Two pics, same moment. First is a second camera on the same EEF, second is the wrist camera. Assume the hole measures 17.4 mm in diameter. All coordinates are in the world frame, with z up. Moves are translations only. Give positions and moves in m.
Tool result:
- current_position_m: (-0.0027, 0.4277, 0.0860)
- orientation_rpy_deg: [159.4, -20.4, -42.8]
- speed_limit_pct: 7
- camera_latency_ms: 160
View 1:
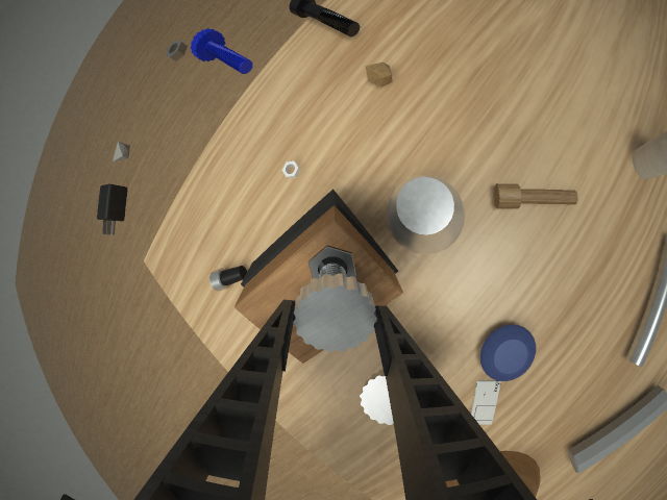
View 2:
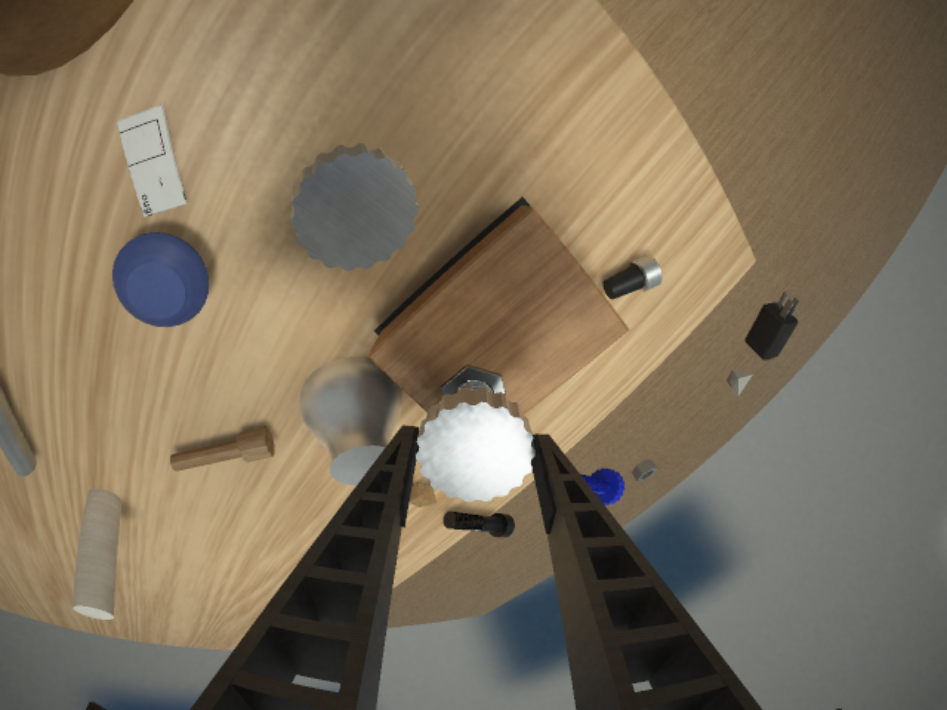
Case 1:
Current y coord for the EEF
0.4277 m
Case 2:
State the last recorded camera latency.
160 ms
